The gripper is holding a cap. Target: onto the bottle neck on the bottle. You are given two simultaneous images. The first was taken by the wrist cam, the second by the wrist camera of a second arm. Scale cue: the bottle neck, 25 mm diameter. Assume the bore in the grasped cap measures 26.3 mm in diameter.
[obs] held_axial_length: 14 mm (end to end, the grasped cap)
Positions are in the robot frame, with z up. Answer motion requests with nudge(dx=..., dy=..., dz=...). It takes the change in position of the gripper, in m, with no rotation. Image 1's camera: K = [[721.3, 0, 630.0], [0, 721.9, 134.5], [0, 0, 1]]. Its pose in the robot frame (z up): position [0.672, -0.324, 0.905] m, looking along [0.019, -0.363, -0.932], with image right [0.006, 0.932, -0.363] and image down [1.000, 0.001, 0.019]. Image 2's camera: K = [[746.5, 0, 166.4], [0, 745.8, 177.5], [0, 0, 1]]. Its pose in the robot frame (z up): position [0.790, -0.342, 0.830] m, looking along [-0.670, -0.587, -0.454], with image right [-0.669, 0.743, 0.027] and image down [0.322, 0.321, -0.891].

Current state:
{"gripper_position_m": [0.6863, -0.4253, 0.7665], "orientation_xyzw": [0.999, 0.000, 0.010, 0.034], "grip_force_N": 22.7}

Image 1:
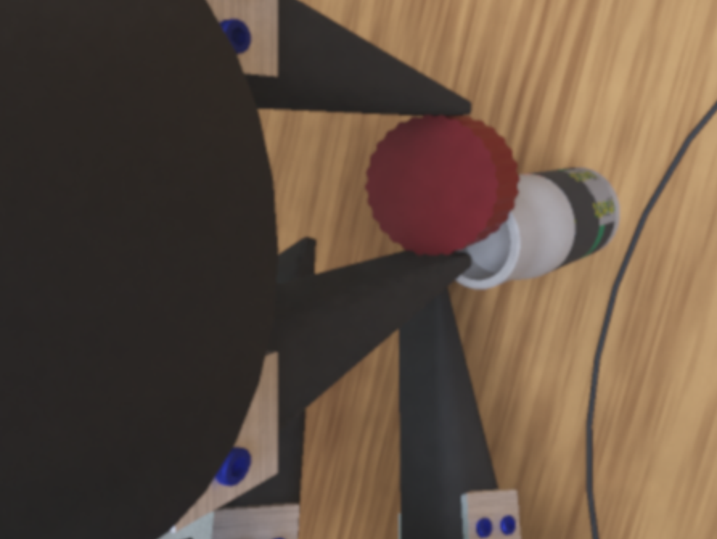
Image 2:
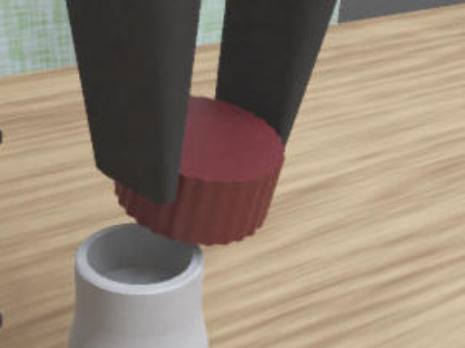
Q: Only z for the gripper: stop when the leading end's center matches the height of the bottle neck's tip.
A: nudge(dx=0.0000, dy=0.0000, dz=-0.0068)
